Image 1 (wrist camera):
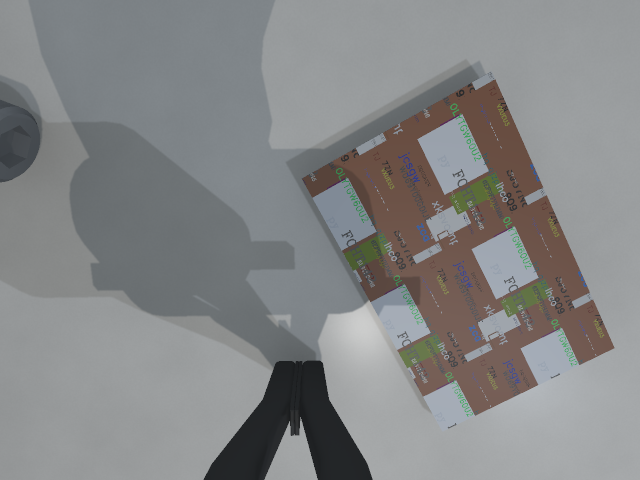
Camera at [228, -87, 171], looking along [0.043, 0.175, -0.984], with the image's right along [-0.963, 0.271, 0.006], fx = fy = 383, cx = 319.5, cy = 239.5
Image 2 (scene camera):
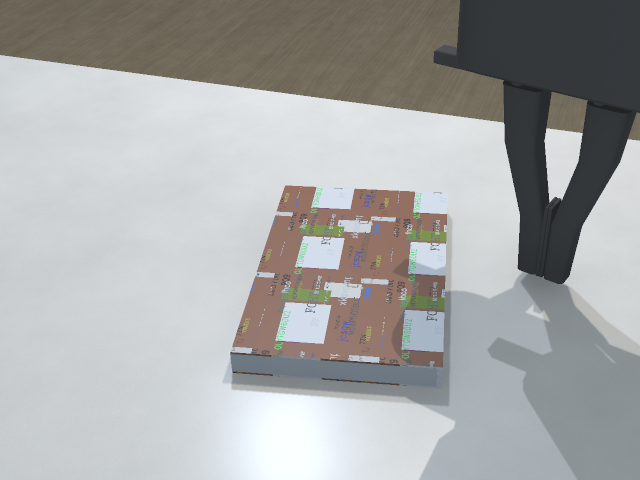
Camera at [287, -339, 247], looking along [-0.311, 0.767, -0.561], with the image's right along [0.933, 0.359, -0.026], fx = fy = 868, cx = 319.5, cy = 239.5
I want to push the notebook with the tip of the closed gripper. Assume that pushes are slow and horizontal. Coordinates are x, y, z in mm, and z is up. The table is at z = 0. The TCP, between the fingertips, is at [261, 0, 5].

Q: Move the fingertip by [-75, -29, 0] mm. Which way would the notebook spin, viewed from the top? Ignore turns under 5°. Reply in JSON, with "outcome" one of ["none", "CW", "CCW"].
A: {"outcome": "none"}
